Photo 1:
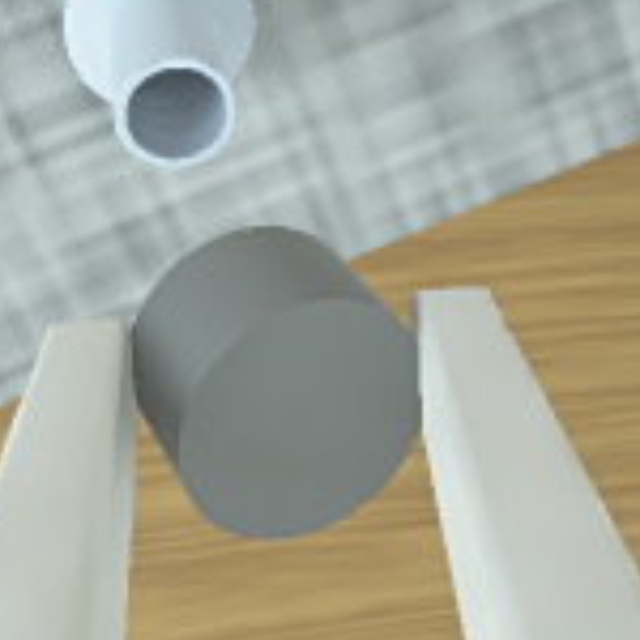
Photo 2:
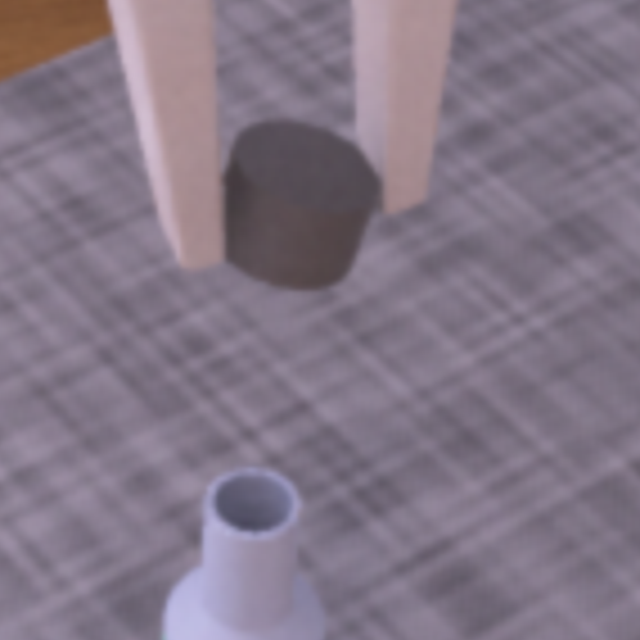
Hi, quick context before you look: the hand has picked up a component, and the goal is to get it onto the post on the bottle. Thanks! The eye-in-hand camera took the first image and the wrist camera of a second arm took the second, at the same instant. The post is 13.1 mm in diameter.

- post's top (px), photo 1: (176, 114)
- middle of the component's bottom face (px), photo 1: (245, 336)
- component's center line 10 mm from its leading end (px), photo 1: (296, 406)
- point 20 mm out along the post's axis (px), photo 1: (193, 205)
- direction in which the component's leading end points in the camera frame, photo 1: [-0.45, -0.31, 0.84]
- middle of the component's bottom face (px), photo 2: (280, 244)
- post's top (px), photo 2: (253, 502)
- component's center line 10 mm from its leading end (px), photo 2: (302, 179)
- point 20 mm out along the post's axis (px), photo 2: (260, 399)
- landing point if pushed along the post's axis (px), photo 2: (261, 489)
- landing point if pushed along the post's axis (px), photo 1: (193, 95)
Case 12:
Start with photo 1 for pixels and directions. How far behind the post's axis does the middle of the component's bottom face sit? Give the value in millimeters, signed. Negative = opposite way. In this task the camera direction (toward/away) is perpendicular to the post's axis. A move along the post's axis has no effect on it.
-1.7
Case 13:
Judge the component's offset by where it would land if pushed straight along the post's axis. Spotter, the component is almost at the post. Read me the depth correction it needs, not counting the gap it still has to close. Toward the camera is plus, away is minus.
-1.7 mm
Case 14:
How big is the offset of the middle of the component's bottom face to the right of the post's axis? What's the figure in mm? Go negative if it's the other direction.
2.1
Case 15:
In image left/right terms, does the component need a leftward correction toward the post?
Yes
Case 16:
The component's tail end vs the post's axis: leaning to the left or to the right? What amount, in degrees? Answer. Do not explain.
right, 14°
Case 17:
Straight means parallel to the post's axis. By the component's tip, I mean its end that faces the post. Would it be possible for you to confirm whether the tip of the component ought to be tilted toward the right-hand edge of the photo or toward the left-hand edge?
It ought to be tilted toward the right-hand edge.
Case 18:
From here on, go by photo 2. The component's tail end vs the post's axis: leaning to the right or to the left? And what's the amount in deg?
right, 12°
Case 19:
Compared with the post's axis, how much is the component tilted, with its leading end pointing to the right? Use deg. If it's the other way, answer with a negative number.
-12
